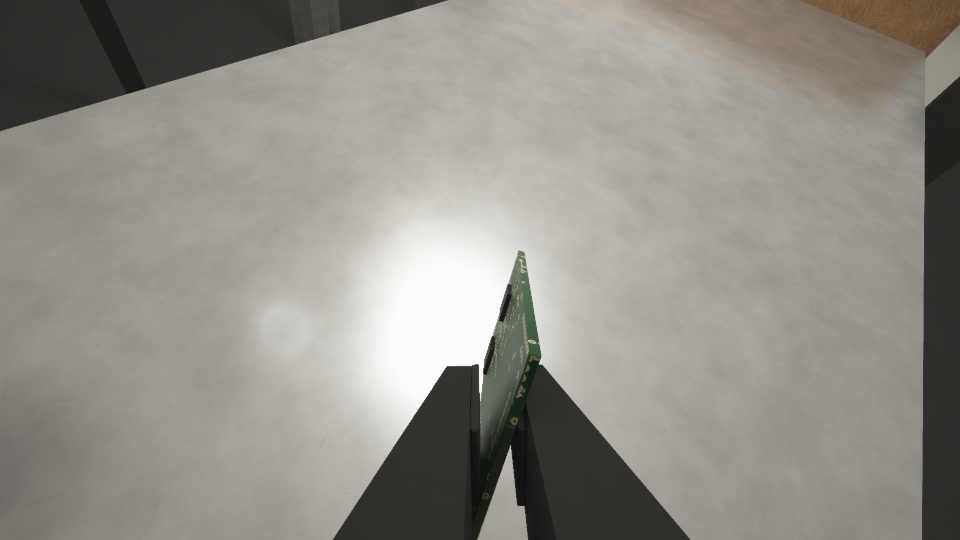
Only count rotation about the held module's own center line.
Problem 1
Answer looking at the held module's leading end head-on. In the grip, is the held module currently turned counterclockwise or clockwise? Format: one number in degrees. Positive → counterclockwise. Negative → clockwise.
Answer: 16
